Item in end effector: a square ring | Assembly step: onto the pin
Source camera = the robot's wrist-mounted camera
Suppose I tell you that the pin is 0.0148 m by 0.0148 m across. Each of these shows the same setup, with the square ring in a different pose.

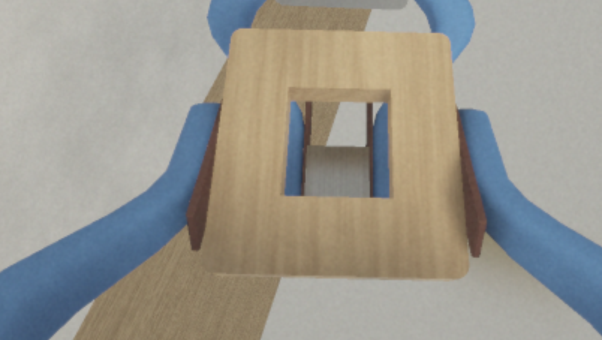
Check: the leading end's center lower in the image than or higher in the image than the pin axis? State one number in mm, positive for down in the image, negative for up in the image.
0.0
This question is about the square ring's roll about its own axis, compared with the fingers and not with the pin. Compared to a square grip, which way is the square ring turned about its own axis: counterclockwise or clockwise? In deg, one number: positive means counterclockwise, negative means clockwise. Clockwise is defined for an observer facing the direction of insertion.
0
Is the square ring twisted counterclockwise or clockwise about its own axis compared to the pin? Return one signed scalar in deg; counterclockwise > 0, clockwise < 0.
0
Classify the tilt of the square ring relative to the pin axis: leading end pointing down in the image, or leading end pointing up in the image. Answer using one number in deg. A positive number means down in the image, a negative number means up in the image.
0
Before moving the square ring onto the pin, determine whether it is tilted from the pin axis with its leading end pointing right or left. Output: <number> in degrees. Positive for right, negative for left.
0
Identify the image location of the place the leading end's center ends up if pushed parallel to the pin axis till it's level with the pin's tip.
x=337, y=178

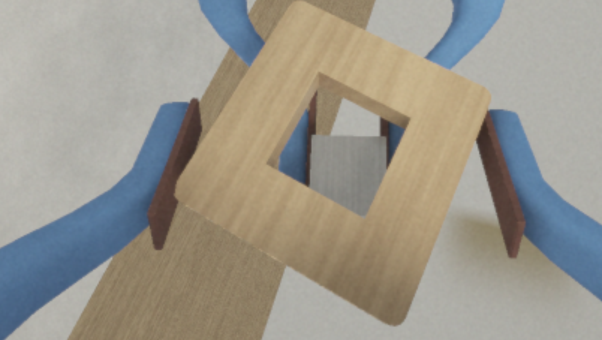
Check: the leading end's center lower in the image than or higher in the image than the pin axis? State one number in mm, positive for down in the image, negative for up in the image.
-3.6
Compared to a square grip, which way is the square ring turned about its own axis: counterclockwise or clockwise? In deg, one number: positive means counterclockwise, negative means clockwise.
-26
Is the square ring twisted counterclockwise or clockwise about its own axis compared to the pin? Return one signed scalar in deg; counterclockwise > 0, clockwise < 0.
-26
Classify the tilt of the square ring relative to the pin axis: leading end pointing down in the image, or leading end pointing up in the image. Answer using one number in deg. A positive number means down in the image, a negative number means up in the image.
-1
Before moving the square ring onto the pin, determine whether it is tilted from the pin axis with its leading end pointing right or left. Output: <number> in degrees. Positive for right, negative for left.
-1
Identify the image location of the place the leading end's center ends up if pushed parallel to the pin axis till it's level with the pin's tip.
x=339, y=155

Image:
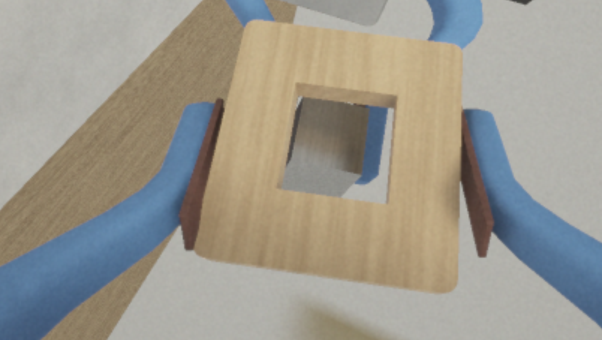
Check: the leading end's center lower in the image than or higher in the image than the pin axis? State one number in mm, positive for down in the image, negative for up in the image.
6.7
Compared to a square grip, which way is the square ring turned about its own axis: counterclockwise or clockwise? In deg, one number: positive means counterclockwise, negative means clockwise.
-6
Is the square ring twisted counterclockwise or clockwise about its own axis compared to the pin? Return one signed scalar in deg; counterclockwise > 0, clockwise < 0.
2
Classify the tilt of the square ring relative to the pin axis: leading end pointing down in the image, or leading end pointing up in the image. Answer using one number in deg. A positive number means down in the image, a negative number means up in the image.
-6
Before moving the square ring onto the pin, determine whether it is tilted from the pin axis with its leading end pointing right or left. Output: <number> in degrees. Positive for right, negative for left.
15
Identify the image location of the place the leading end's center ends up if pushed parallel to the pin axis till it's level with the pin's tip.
x=329, y=164

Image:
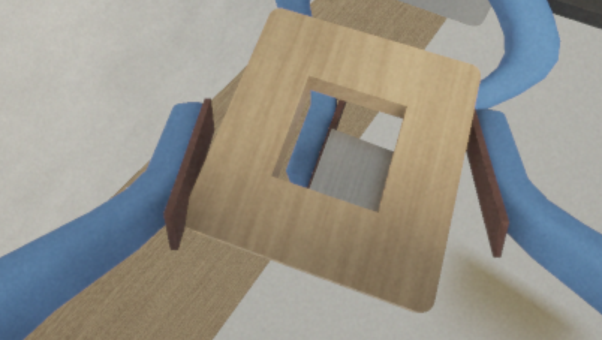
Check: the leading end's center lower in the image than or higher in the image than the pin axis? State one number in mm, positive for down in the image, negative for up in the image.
-2.6
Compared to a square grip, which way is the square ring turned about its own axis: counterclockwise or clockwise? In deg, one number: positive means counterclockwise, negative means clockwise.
-17
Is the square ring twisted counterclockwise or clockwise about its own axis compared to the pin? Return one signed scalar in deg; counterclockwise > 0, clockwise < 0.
2
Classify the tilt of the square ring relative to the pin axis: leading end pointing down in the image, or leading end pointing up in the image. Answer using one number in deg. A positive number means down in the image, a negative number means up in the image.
1
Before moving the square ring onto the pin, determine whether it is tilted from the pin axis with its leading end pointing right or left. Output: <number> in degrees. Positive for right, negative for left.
2
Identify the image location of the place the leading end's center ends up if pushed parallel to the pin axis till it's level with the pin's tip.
x=339, y=161

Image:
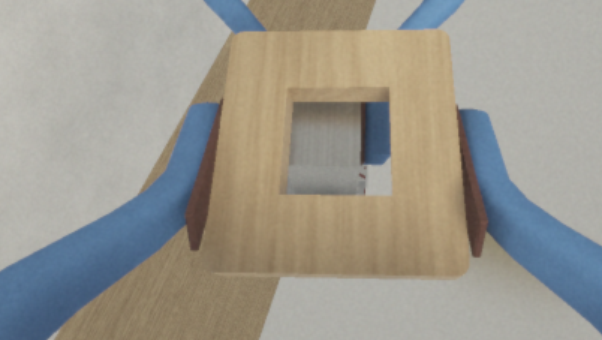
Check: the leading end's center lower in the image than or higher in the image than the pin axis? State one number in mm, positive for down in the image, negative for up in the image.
5.5
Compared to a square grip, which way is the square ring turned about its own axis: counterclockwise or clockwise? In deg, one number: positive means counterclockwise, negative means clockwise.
0
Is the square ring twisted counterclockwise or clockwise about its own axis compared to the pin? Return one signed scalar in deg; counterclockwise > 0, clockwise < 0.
0
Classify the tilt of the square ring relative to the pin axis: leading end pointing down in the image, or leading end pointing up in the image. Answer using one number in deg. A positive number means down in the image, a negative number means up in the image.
2
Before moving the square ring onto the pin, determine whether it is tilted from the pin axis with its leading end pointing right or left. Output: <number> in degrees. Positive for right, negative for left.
5
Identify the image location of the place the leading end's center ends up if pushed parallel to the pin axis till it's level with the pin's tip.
x=339, y=156

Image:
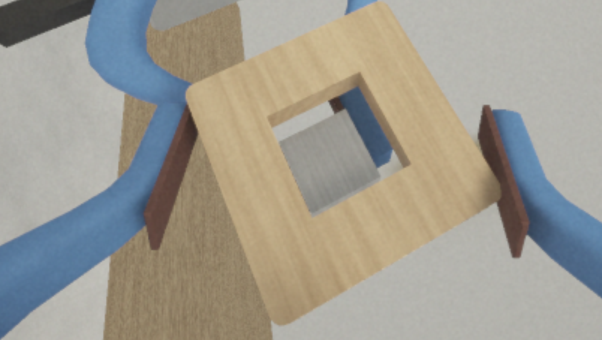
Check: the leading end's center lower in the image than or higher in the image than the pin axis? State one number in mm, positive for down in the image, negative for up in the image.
-1.1
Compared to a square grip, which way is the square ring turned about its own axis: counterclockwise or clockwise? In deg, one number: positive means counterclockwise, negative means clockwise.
28
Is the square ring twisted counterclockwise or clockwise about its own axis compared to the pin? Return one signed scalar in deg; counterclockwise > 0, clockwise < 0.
0
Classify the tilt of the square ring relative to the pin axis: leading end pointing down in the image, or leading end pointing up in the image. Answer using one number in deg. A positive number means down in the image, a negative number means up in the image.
0
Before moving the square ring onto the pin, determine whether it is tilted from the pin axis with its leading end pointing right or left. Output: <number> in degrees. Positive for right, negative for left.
0
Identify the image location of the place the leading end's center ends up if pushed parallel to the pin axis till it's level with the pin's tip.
x=337, y=153

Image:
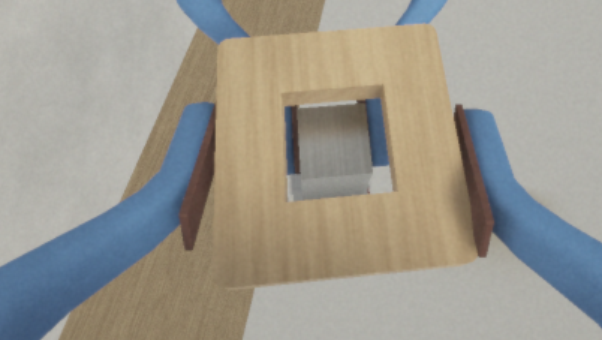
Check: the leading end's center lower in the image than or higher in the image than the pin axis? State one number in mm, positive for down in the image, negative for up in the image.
4.5
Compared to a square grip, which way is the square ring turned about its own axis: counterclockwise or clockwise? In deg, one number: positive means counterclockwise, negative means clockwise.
6
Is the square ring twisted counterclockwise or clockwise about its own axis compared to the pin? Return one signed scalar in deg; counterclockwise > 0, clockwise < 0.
0
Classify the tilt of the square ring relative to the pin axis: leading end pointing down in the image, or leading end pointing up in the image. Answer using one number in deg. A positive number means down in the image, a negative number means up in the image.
1
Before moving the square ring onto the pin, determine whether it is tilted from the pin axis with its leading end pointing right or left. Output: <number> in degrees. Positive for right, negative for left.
2
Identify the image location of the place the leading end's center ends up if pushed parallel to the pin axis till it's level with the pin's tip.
x=335, y=161
